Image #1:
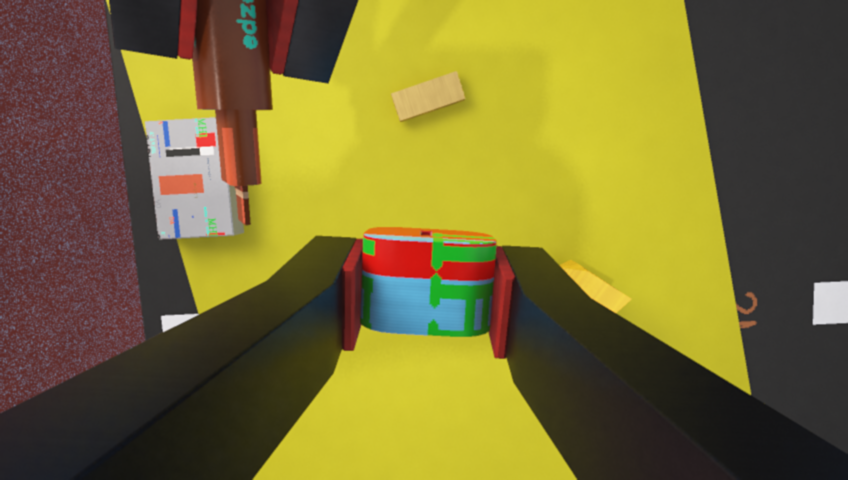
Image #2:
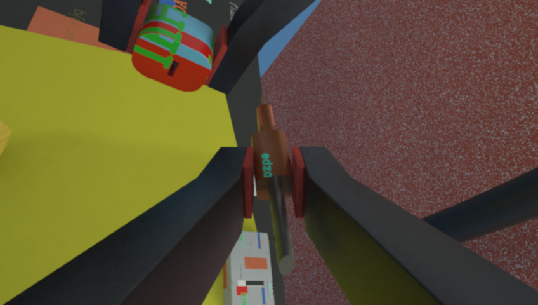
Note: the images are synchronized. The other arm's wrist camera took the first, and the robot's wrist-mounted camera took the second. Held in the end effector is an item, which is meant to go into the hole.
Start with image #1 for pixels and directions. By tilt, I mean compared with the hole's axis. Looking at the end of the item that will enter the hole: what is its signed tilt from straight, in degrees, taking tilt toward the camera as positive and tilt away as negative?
-6°
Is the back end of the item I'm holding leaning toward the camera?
Yes.
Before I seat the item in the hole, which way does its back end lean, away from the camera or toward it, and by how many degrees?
Toward the camera, by 6 degrees.
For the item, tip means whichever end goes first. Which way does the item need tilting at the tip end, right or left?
Left
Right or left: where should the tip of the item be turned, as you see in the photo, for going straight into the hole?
left
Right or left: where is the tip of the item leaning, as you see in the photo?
right
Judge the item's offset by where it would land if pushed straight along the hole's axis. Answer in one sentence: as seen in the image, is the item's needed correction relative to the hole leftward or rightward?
Its needed correction is rightward.
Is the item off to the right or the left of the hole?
It's off to the left.
